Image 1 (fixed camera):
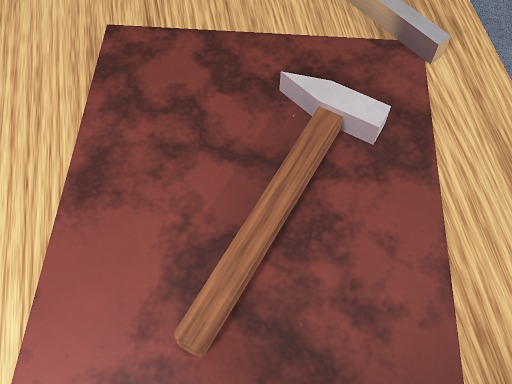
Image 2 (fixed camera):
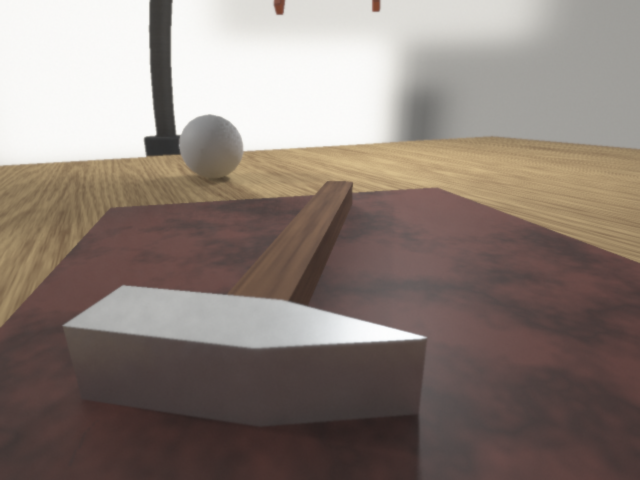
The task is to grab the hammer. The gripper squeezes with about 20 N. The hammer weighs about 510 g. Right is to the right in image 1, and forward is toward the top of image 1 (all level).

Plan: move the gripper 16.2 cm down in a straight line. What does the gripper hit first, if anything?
Nothing
